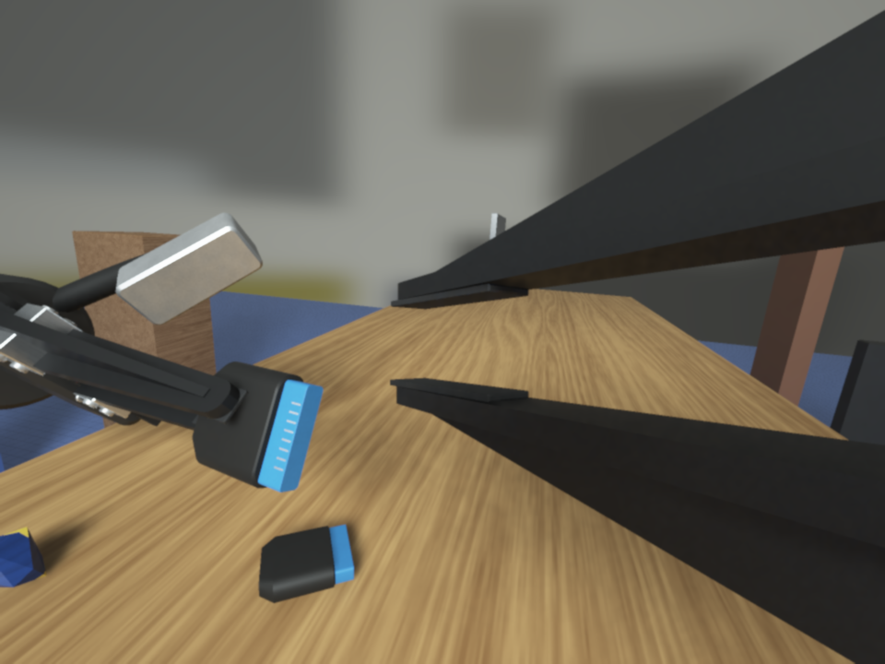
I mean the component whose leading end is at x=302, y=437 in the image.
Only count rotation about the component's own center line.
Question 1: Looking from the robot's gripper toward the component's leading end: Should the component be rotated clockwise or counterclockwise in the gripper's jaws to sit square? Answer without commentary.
counterclockwise

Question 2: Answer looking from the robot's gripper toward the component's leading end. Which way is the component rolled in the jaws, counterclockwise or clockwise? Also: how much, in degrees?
clockwise, 25 degrees

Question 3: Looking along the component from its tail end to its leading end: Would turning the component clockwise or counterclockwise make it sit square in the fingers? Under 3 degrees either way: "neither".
counterclockwise

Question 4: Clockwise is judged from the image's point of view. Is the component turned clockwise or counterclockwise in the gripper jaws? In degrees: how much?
counterclockwise, 25 degrees
